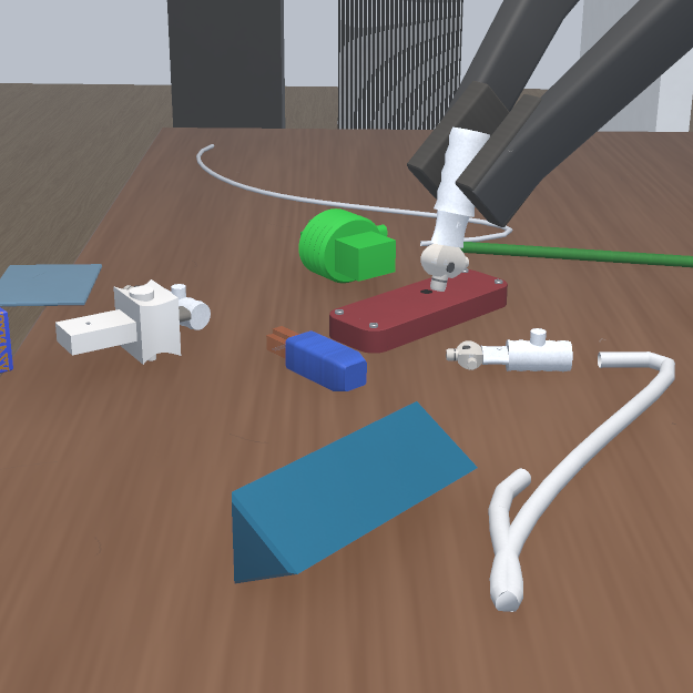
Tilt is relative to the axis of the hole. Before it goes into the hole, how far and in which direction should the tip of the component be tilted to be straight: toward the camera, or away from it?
14° away from the camera

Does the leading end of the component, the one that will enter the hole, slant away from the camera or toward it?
toward

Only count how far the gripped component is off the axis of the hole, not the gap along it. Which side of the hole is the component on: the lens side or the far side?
the lens side

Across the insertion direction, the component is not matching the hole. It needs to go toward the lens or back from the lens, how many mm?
Back from the lens, 160 mm.

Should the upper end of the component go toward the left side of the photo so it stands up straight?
Yes

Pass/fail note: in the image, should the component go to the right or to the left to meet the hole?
To the left
